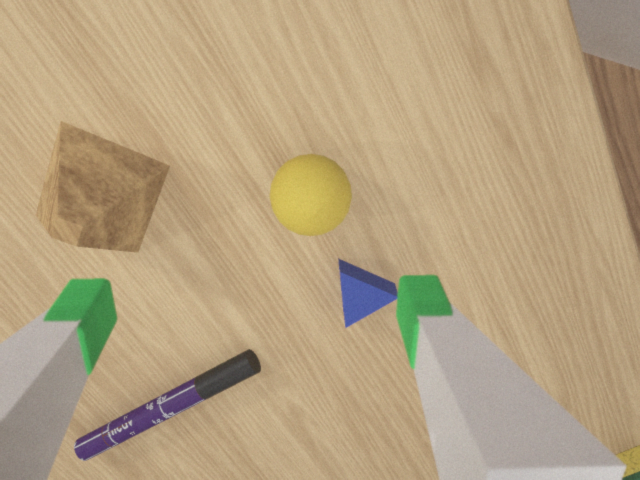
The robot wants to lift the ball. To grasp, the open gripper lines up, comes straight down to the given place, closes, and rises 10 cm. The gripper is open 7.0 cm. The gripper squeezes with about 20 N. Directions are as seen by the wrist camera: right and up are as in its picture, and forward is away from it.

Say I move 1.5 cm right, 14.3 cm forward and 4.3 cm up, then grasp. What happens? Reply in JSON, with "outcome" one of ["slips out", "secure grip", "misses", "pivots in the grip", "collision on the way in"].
{"outcome": "secure grip"}
